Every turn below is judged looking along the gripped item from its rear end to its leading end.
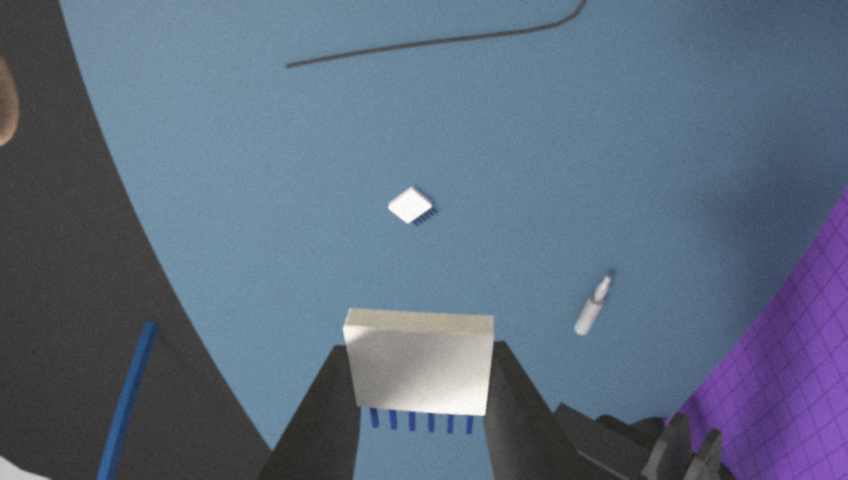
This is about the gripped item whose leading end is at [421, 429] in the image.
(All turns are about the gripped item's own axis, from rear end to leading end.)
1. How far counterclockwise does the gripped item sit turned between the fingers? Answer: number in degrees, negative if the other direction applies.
-7
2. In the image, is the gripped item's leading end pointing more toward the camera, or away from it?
away
